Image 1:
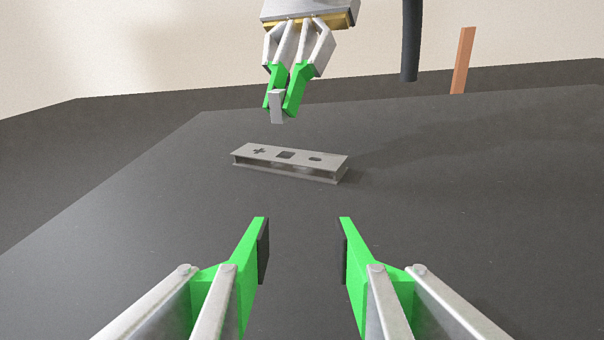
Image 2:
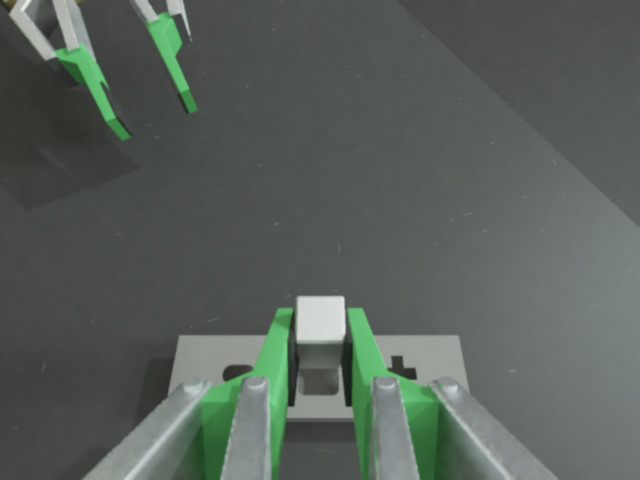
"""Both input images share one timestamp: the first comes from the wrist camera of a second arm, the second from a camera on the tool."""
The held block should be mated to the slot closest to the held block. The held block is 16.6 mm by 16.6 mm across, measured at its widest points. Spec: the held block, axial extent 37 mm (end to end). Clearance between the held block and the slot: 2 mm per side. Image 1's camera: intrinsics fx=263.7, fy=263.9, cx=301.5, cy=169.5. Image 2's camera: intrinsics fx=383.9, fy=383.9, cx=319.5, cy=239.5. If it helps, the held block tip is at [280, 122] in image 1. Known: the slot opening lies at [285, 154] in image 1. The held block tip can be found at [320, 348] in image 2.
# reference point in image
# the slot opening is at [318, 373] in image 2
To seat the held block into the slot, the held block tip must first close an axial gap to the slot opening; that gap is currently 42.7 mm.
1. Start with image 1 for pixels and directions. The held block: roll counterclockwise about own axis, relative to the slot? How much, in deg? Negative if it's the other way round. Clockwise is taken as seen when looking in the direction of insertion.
0
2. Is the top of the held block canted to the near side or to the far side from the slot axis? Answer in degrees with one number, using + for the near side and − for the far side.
0
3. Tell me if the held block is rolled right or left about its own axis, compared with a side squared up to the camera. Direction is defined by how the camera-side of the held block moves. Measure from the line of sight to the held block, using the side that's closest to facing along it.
left
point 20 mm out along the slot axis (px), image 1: [284, 139]
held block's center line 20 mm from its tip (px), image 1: [278, 105]
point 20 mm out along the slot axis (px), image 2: [318, 364]
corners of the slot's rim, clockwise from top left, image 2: [298, 353], [338, 353], [339, 395], [297, 395]
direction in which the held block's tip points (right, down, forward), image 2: [0.00, 0.52, 0.85]
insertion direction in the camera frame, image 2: [0.00, 0.52, 0.85]
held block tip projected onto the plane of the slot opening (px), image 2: [320, 371]
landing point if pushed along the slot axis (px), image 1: [284, 155]
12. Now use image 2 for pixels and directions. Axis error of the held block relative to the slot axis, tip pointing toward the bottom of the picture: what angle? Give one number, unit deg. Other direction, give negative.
0
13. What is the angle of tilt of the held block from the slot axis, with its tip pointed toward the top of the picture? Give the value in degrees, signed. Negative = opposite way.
0
